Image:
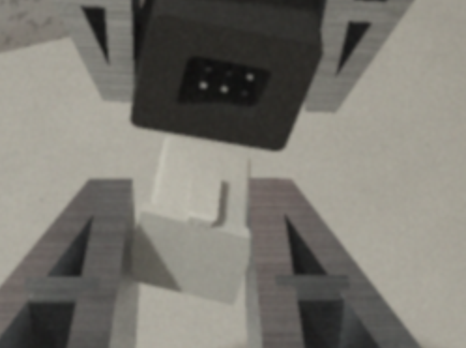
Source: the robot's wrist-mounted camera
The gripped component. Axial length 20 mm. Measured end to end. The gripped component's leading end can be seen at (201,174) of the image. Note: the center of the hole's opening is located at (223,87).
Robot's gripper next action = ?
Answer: Swing the gripped component's back end 3° right and 18° away from the camera, pivoting on its leading end. Move the gripped component 3 mm right and 2 mm away from the camera. Then guide it straight in.
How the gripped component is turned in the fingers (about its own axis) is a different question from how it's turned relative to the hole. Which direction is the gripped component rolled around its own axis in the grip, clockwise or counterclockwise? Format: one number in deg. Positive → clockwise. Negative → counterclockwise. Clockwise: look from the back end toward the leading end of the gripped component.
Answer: 15
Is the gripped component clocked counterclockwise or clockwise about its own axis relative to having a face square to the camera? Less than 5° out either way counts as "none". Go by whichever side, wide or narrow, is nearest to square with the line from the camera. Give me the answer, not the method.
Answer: clockwise
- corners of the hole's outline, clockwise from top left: (188,54), (273,70), (255,119), (175,104)
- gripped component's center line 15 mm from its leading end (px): (192,237)
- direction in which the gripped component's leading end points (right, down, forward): [0.03, -0.52, 0.85]
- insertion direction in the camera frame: [-0.01, -0.77, 0.64]
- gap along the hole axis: 19 mm
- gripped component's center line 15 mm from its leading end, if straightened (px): (198,268)
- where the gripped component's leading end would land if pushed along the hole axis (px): (203,76)
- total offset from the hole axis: 3 mm
